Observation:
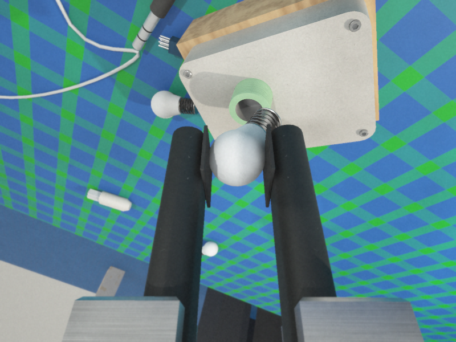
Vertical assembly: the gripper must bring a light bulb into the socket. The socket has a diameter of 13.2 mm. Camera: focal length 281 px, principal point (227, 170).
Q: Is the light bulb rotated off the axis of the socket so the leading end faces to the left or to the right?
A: right

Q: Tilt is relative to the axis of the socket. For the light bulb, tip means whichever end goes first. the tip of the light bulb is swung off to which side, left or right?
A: right

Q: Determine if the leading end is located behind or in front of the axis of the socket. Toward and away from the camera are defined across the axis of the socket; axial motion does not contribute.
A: in front

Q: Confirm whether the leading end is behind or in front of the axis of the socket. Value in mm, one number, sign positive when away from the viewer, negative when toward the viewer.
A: -10.6

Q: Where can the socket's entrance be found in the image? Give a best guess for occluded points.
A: (249, 110)

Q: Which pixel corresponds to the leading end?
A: (268, 120)

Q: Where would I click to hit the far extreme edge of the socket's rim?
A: (247, 121)

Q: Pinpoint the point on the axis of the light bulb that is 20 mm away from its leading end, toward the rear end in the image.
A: (243, 149)

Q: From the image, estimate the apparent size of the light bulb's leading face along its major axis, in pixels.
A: 29

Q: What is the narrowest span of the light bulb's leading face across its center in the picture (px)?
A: 22

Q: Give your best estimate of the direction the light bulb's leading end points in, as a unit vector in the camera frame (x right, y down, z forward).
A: [0.53, -0.64, 0.56]

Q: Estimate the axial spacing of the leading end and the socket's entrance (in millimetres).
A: 16.5

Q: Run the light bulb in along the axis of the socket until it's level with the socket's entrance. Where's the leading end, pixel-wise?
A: (272, 95)

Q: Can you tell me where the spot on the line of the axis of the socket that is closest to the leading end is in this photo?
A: (242, 134)

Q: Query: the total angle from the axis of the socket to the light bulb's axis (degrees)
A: 20
